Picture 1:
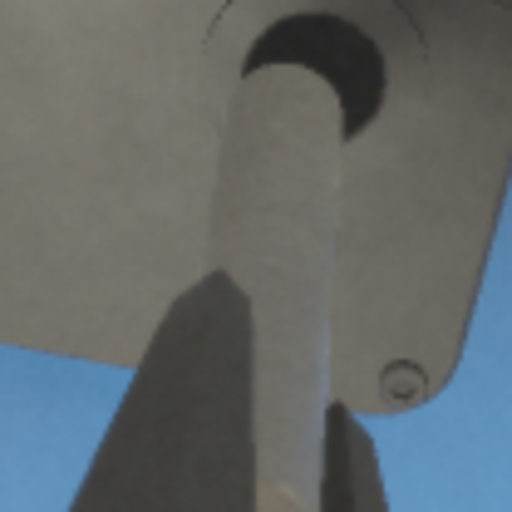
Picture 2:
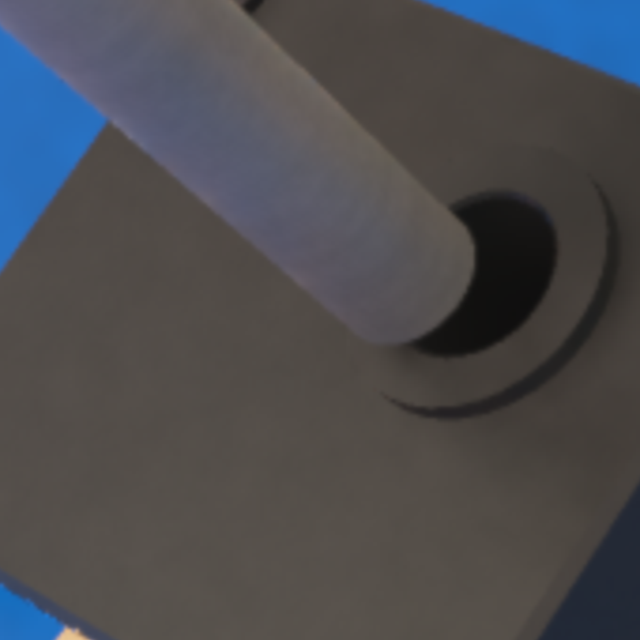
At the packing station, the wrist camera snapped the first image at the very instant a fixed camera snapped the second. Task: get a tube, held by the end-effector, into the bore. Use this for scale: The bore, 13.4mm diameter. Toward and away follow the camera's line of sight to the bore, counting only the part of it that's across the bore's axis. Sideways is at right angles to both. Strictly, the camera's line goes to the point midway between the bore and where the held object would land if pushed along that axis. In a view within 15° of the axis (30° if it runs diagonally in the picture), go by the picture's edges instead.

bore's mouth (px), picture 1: (314, 81)
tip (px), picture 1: (284, 118)
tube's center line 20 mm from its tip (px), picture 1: (274, 205)
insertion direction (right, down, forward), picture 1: [0.00, -0.48, 0.88]
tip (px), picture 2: (408, 277)
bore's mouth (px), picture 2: (473, 273)
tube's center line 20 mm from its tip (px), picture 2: (251, 133)
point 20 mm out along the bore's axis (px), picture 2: (323, 130)
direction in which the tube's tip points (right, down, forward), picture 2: [0.37, 0.43, 0.82]
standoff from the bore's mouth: 3.1 mm
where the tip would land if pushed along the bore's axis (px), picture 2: (430, 298)
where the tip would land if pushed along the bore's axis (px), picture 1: (286, 105)

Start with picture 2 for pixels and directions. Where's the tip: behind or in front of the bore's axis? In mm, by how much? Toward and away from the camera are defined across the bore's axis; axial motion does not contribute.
1.4 mm behind

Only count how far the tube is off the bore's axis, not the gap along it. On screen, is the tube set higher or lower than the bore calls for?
lower

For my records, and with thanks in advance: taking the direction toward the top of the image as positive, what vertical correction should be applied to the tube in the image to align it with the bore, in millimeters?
+3.5 mm

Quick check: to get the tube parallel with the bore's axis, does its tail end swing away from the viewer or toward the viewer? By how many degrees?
0°

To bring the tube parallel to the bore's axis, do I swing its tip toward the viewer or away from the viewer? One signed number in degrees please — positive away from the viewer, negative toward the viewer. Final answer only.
0
